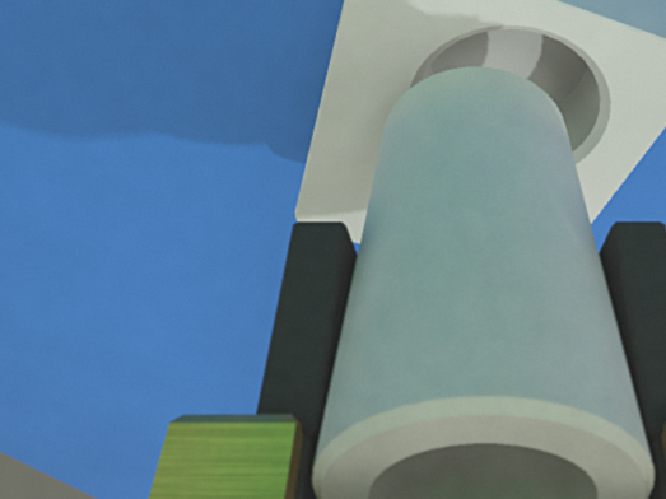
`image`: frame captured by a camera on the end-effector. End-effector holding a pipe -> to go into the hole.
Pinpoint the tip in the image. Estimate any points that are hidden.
[474, 147]
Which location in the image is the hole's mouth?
[507, 113]
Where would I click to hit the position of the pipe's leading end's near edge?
[476, 66]
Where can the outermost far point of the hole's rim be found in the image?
[503, 178]
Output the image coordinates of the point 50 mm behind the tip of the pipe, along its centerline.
[479, 363]
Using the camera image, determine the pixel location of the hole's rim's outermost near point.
[512, 34]
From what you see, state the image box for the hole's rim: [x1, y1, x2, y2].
[417, 34, 600, 178]
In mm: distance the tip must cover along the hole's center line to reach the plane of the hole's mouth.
8.7 mm
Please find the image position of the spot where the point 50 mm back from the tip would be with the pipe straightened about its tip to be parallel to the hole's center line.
[457, 381]
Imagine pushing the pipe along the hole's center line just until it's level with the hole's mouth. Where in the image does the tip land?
[476, 121]
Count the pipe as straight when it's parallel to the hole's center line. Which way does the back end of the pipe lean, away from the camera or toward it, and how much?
Toward the camera, 6 degrees.
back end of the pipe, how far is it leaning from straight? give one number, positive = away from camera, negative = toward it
-6°
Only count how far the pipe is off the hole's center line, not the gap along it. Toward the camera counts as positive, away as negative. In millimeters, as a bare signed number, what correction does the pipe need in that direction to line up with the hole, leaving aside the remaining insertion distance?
2.7
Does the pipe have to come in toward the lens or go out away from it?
in
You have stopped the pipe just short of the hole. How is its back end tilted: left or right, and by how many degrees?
Right, 4°
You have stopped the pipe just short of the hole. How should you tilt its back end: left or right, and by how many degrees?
Left, 4°
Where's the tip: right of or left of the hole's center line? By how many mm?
left, 6.8 mm
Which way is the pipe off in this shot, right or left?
It's off to the left.
